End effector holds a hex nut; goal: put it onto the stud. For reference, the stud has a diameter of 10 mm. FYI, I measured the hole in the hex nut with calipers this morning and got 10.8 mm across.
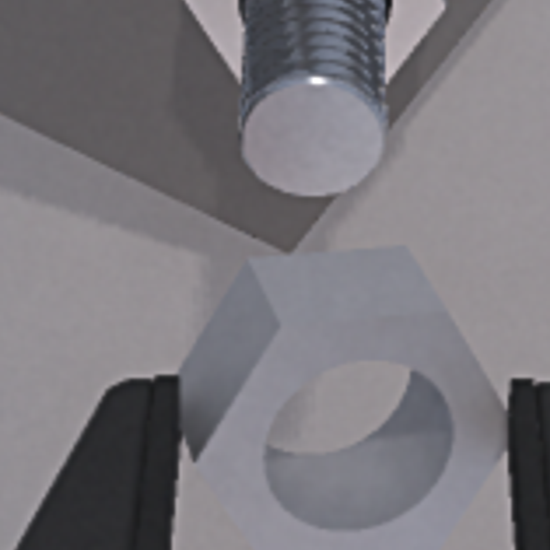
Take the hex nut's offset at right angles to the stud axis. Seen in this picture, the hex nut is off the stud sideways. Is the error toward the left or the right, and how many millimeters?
Toward the right, 0.8 mm
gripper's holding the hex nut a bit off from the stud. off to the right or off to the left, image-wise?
to the right
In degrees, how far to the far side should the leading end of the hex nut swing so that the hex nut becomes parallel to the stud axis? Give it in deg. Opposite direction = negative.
-12
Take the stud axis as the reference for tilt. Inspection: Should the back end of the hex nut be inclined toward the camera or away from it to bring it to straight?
The back end should be inclined 12° away from the camera.
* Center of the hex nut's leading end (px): (321, 373)
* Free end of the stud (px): (312, 140)
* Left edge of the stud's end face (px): (238, 139)
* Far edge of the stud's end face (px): (311, 198)
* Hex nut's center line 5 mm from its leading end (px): (343, 415)
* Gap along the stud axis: 22.5 mm
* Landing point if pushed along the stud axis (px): (324, 142)
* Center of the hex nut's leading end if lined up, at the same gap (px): (307, 370)
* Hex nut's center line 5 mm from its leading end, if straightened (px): (321, 432)
